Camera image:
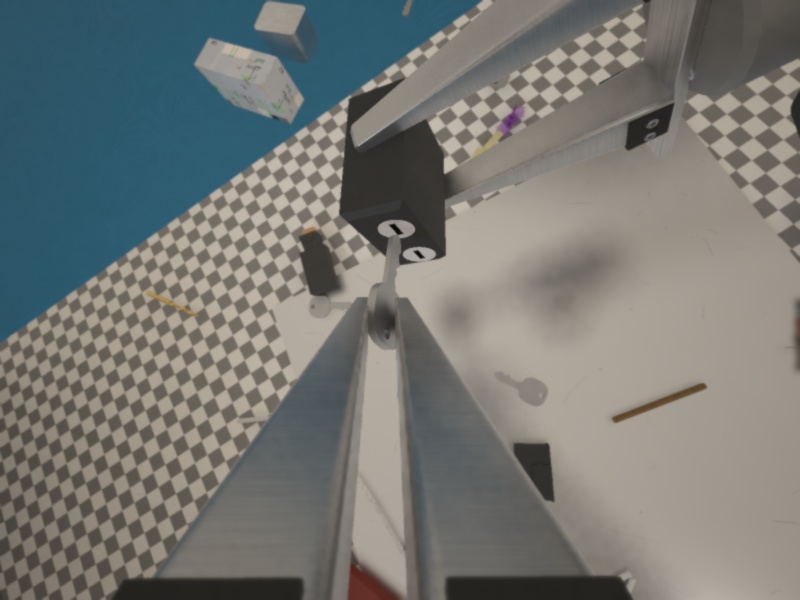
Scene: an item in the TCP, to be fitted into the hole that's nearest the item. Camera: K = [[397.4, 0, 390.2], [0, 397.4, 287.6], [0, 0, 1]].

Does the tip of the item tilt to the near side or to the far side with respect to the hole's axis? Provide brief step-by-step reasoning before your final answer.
Tip at [396, 236]
30 mm back along its center line: [386, 309]
If it were straight, that would be at [394, 313]
The difference has a component of 3.5 px to the near side
At about 0.88 px/mm, that's 3.5 / 0.88 = 4.0 mm
Its back end leans asin(4.0 / 30) = 8° that way, so its tip points to the far side
=> Far side
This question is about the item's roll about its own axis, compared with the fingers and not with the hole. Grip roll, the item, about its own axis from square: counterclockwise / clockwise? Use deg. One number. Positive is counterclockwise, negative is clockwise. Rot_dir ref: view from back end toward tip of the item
26
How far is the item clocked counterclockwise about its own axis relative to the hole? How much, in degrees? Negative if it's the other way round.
0
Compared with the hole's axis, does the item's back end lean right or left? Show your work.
Tip at [396, 236]
30 mm back along its center line: [386, 309]
If it were straight, that would be at [394, 313]
The difference has a component of 7.7 px left
At about 2.93 px/mm, that's 7.7 / 2.93 = 2.6 mm
Its back end leans asin(2.6 / 30) = 5° that way, so its tip points right
=> Left
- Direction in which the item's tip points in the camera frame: [0.12, -0.87, 0.47]
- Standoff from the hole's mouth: 2.9 mm
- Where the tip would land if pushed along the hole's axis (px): [396, 229]
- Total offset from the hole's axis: 0.3 mm
